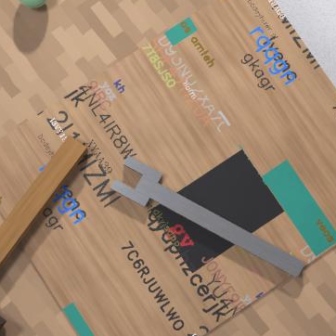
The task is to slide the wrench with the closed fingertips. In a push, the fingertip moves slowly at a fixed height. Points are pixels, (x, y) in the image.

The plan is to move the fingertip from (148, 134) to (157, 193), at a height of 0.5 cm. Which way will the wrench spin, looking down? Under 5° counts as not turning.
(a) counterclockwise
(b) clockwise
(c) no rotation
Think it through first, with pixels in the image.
In the image, it goes mostly down.
The center of mass is at (200, 216).
The push's line passes left of the center of mass.
Pushing down, left of the center of mass, turns it counterclockwise.
Answer: a
